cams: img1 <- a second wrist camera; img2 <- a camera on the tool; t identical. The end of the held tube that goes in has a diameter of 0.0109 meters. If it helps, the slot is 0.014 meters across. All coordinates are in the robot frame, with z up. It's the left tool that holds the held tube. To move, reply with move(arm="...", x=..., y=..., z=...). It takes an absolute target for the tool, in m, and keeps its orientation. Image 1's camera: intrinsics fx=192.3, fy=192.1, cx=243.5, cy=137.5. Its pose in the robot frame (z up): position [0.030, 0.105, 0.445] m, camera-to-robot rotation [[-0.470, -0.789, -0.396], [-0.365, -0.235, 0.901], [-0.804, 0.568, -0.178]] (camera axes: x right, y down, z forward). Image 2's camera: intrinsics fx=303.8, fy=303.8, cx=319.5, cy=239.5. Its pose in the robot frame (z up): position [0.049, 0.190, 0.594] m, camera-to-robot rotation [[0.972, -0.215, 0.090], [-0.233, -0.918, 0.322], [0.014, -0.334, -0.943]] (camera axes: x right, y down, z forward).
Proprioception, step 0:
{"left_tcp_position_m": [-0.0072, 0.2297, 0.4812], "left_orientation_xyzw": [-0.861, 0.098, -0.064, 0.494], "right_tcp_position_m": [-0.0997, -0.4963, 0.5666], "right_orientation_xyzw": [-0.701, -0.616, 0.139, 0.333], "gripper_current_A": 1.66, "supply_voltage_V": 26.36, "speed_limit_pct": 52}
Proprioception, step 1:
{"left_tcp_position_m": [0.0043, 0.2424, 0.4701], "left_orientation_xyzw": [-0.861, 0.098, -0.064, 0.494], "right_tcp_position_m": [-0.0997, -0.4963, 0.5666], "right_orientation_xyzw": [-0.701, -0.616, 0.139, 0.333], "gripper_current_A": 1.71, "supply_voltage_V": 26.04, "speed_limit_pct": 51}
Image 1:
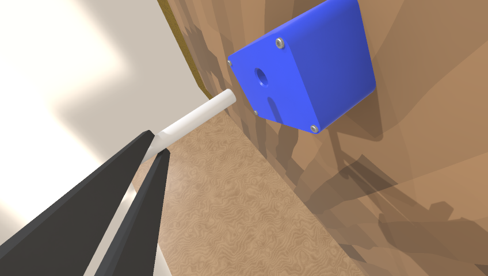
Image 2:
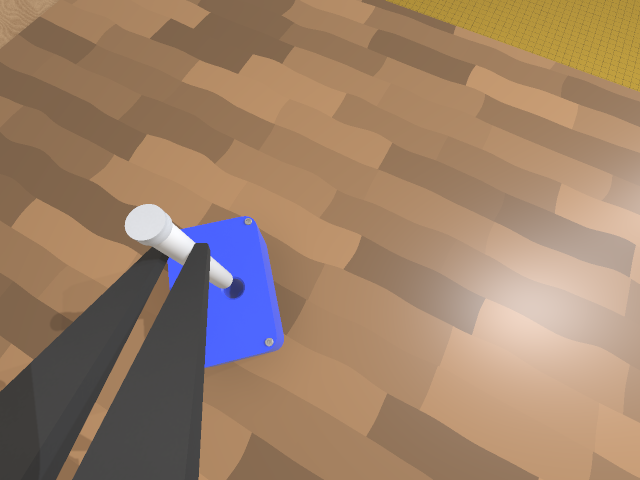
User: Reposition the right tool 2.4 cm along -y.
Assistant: move(arm="right", x=-0.0997, y=-0.5203, z=0.5666)
